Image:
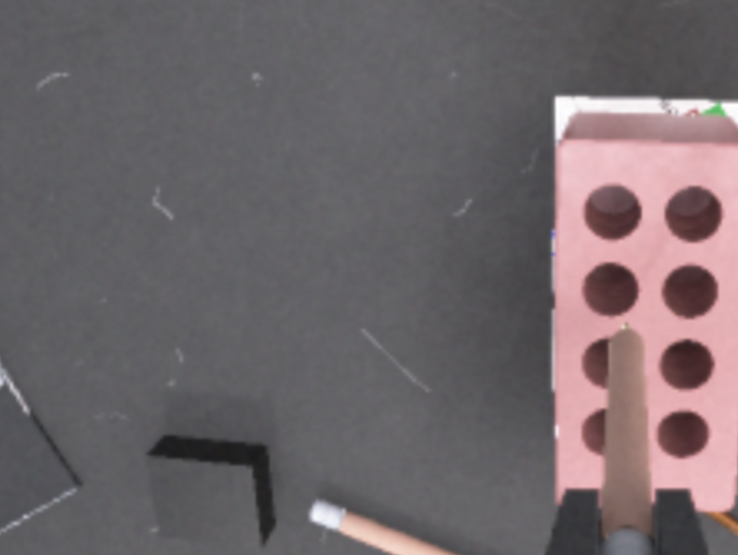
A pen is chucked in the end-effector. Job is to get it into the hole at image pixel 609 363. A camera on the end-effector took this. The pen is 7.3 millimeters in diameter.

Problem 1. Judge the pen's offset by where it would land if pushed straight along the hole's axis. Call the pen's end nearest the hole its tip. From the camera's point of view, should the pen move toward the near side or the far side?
Toward the far side.
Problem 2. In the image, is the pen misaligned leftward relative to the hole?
No
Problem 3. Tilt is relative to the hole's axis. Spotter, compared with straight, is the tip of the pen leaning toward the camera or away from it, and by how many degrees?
Away from the camera, 2°
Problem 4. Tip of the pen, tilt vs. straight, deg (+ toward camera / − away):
-2°
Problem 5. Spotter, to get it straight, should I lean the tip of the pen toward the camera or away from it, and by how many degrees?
Toward the camera, 2°
